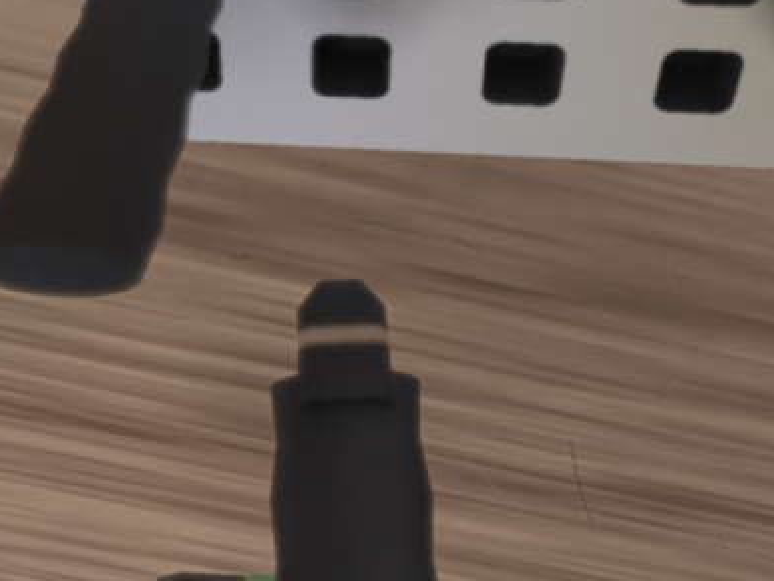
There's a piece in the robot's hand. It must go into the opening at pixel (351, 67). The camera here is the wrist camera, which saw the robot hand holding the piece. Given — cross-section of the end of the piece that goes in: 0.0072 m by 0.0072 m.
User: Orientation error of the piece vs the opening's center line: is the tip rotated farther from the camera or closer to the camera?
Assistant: closer
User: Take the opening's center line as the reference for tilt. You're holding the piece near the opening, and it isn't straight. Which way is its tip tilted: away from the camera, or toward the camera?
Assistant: toward
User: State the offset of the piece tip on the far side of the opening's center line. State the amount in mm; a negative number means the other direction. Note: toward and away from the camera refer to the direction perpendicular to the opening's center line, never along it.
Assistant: 8
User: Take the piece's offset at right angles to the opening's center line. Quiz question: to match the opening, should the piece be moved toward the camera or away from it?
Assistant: Toward it
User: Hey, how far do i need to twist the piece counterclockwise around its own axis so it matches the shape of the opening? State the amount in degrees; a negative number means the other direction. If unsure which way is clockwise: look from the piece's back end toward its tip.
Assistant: -1
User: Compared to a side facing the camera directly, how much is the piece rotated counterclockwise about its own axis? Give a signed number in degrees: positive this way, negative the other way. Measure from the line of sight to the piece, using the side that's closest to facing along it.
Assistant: -2
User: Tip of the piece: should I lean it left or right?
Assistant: Right.
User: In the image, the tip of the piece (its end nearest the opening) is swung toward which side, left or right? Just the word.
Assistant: left
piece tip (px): (340, 293)
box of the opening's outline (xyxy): [311, 32, 392, 100]
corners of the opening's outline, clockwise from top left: (311, 32), (392, 36), (389, 100), (311, 96)
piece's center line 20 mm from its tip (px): (353, 537)
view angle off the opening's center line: 37°
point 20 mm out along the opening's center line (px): (340, 211)
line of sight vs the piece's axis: 56°
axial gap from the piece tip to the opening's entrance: 22 mm
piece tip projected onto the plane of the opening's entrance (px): (351, 129)
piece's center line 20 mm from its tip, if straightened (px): (324, 517)
